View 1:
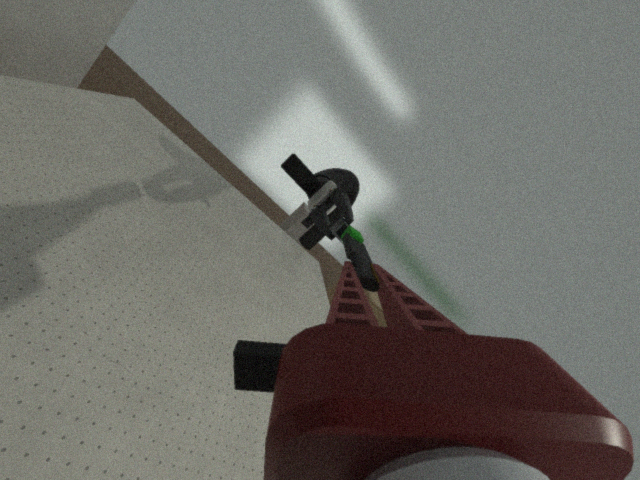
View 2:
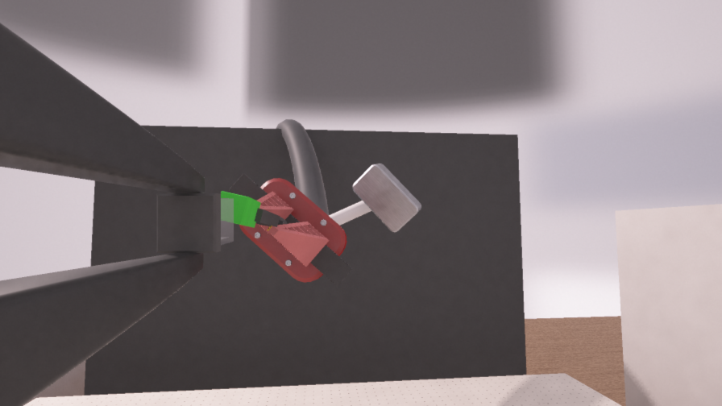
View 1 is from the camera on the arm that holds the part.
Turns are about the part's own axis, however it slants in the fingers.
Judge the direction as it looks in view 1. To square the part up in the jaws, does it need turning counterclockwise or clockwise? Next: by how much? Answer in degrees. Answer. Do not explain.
Counterclockwise, 28°
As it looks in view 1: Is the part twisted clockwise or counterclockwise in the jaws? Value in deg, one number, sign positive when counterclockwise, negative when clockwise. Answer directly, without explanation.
-28
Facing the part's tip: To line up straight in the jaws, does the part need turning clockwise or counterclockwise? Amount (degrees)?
Clockwise, 28°
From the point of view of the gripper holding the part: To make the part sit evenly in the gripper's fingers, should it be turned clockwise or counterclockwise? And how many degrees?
Counterclockwise, 28°
